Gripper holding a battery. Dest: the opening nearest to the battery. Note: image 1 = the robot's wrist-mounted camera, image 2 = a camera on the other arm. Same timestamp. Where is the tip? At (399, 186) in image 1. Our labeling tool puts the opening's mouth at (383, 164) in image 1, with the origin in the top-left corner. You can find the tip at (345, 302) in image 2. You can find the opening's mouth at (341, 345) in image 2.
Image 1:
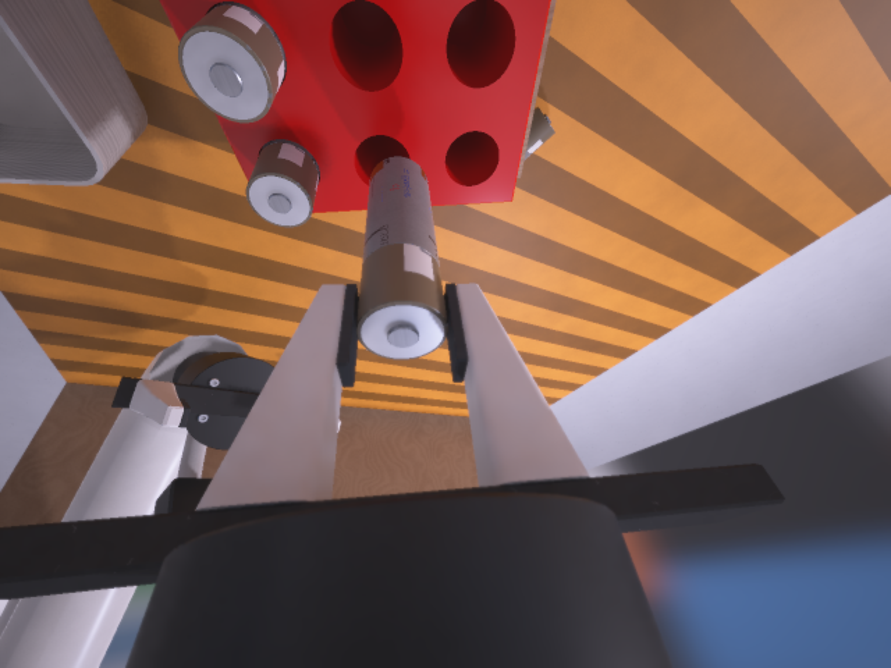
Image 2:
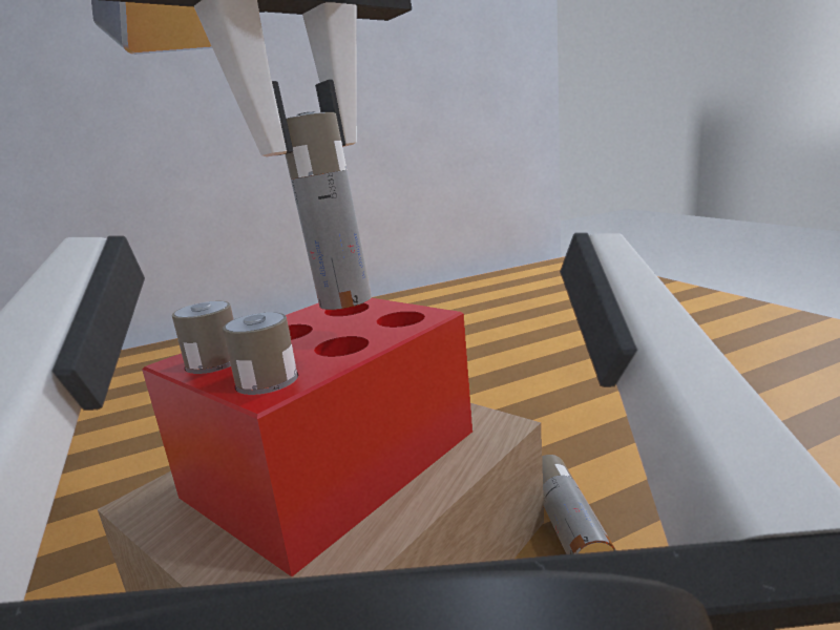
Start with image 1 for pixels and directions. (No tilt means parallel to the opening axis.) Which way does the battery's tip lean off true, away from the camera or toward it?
Away
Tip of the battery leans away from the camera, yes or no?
Yes
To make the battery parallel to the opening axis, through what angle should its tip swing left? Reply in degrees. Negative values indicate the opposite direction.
+1
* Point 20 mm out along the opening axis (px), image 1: (383, 193)
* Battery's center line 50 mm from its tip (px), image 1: (401, 277)
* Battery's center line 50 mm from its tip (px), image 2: (318, 173)
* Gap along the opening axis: 16.6 mm
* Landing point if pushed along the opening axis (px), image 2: (351, 340)
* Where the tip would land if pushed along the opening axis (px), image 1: (397, 162)
